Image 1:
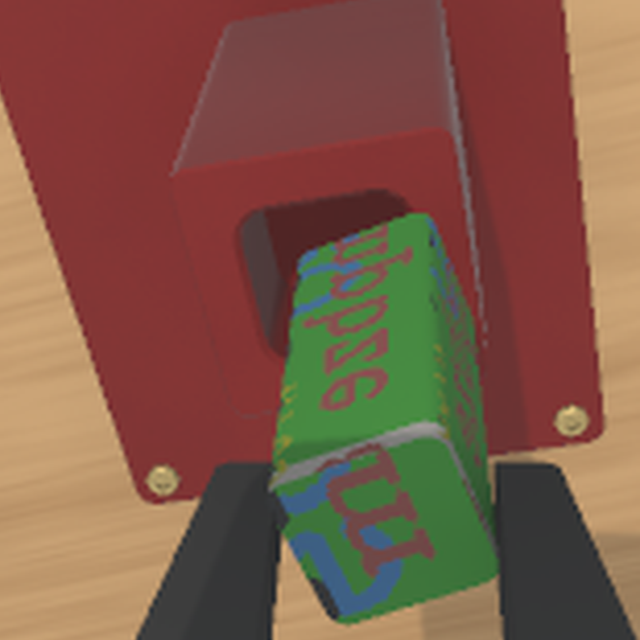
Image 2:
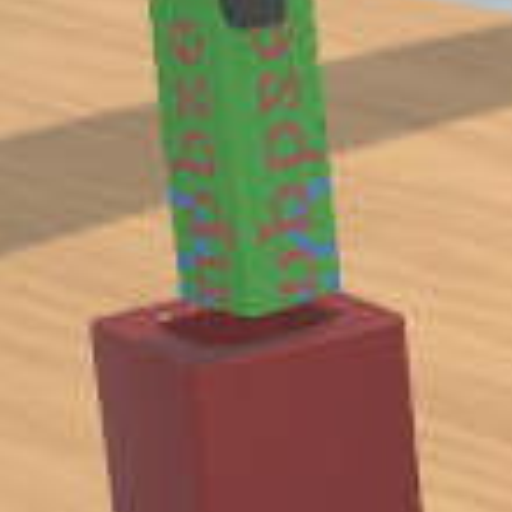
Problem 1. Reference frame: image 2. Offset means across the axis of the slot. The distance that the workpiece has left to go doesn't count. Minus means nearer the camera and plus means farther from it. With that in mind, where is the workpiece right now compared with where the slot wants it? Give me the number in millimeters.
-5 mm
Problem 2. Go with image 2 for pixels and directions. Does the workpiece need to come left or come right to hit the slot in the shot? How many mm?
Left, 2 mm
